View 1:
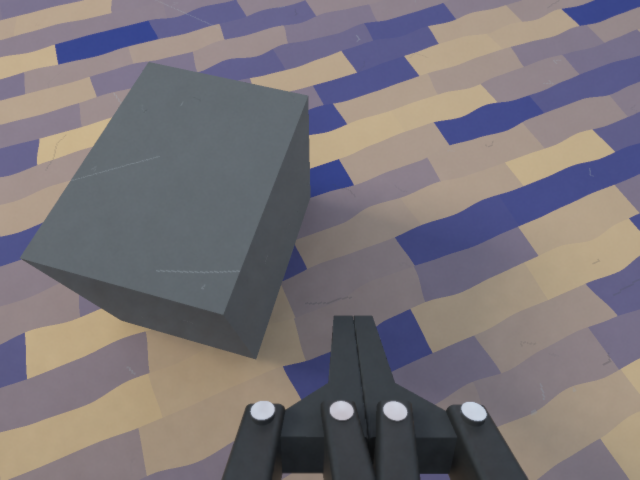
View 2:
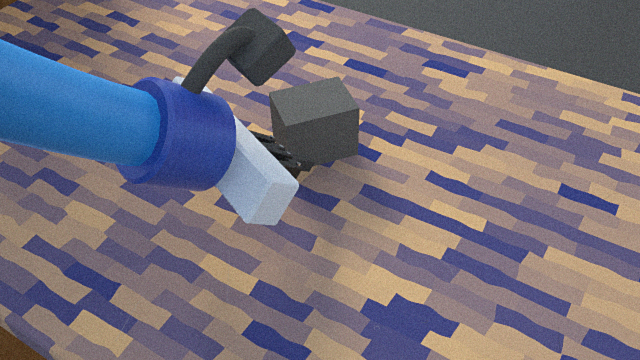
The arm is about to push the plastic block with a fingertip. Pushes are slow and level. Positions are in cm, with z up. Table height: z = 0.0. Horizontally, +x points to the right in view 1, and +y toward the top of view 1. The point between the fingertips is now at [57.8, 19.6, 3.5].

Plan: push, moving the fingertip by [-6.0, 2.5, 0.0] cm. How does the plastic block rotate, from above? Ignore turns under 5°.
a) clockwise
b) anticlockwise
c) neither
a

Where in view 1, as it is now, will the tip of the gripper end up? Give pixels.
[153, 247]

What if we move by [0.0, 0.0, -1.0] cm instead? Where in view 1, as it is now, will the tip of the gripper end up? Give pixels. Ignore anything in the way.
[349, 338]

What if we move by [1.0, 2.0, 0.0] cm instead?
[382, 264]

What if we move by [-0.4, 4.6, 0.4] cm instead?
[336, 183]
